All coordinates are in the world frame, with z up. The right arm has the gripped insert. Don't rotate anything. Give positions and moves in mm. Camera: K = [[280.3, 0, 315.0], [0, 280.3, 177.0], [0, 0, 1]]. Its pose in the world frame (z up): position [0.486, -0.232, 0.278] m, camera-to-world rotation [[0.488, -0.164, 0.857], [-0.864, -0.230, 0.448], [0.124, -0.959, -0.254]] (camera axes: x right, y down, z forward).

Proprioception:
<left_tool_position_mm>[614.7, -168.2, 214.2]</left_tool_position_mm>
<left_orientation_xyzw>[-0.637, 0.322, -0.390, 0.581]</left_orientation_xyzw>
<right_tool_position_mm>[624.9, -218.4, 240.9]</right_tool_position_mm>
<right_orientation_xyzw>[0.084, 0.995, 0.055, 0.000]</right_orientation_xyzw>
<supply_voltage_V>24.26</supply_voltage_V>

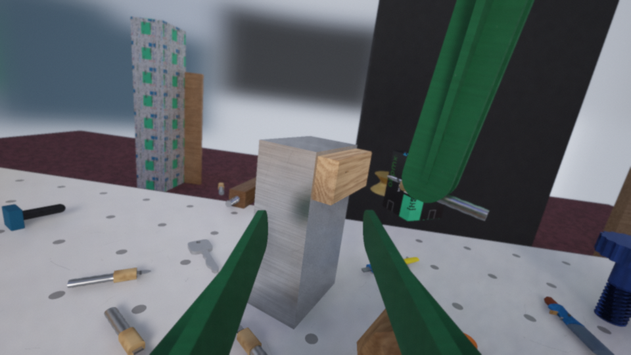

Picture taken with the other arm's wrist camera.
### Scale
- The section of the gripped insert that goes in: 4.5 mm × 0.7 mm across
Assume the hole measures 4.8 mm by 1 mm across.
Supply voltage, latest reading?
24.26 V
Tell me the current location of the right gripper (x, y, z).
[624.9, -218.4, 240.9]
